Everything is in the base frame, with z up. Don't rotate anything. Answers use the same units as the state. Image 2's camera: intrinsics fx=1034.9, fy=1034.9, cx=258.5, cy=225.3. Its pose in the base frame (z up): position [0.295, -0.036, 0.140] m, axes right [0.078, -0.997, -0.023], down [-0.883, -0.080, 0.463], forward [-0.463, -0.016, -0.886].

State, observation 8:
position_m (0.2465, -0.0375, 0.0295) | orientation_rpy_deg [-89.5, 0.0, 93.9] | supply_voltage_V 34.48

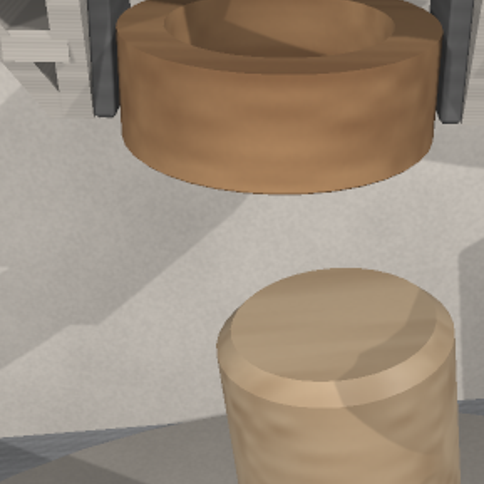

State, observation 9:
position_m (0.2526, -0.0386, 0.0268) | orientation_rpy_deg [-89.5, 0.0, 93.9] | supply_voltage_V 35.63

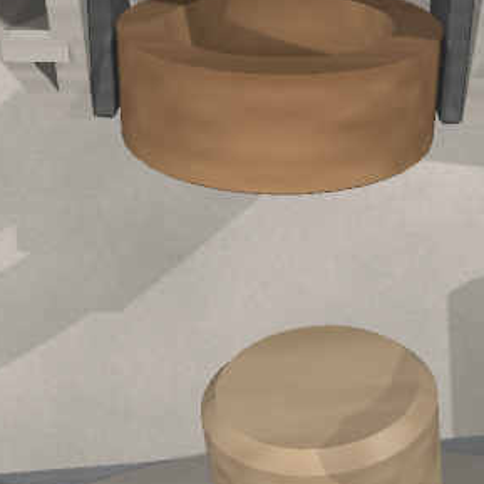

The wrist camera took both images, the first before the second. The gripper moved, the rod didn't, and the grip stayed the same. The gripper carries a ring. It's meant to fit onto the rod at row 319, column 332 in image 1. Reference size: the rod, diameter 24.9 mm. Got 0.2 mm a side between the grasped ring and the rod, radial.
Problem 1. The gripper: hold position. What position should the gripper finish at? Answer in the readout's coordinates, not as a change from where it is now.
(0.2526, -0.0386, 0.0268)
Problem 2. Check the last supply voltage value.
35.63 V
